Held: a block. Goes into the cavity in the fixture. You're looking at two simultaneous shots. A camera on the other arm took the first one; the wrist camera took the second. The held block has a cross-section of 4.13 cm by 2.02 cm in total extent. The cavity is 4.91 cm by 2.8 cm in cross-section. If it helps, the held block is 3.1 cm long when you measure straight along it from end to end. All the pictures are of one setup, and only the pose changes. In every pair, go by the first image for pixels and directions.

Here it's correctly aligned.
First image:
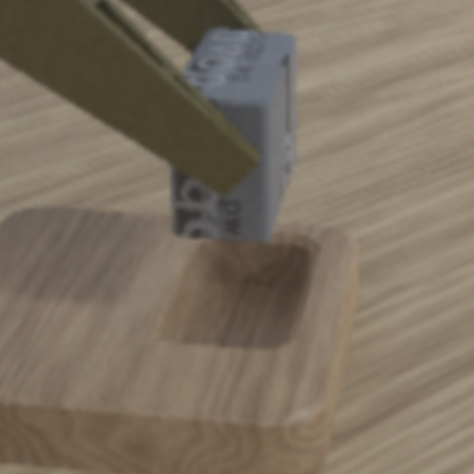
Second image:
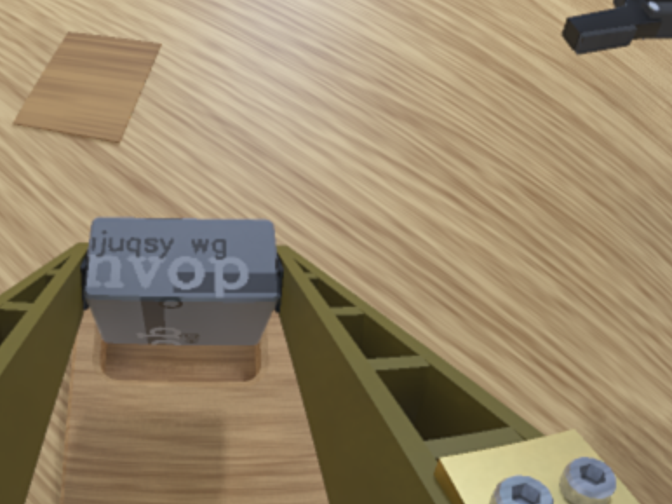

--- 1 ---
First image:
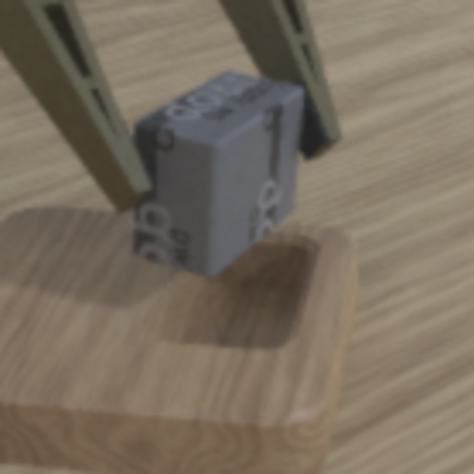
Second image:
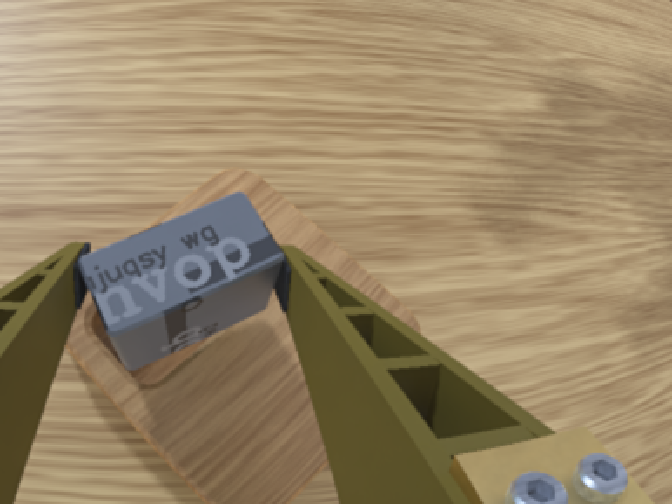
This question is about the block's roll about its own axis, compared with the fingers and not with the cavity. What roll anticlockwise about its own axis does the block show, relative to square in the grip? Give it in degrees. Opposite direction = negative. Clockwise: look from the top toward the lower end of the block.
26

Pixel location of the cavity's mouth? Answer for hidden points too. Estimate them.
(239, 284)

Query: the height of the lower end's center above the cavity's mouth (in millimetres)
11
